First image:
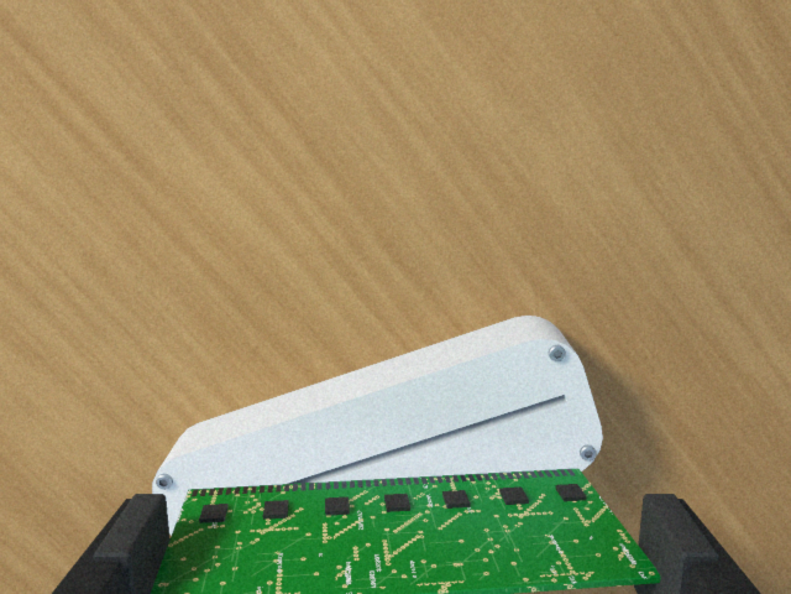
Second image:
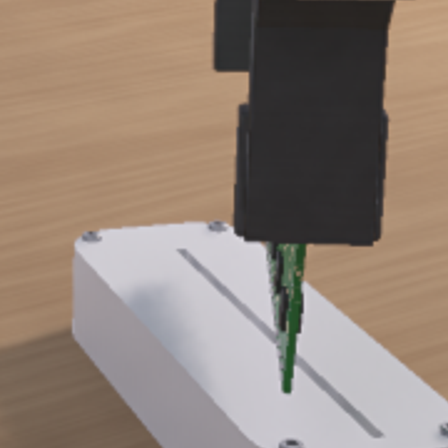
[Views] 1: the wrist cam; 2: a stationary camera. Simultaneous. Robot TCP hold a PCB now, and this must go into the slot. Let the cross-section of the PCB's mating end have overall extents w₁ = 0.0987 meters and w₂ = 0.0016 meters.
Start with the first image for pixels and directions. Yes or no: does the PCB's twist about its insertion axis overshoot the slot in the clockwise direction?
Yes
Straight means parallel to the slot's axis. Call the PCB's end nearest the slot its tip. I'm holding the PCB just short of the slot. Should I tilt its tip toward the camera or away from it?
Toward the camera.
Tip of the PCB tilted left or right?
Left
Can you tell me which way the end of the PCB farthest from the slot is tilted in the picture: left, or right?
Right
